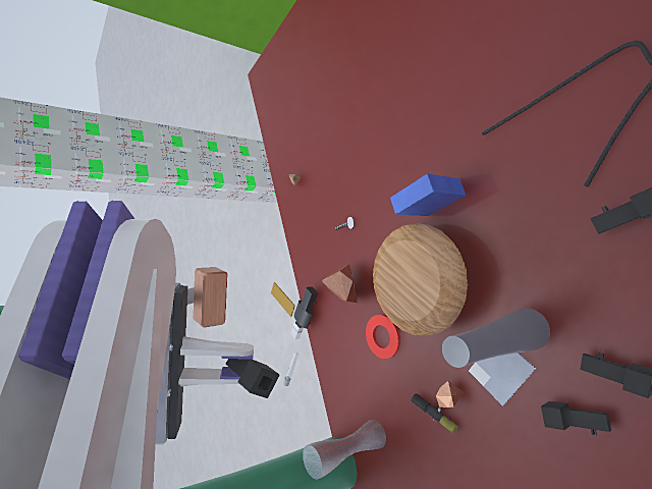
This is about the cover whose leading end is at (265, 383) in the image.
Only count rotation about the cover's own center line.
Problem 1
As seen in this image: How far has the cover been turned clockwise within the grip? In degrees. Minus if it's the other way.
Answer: 29.5
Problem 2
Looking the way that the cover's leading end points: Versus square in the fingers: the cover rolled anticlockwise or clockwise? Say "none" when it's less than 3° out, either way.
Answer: anticlockwise
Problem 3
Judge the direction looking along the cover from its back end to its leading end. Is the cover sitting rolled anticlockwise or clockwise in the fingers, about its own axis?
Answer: anticlockwise
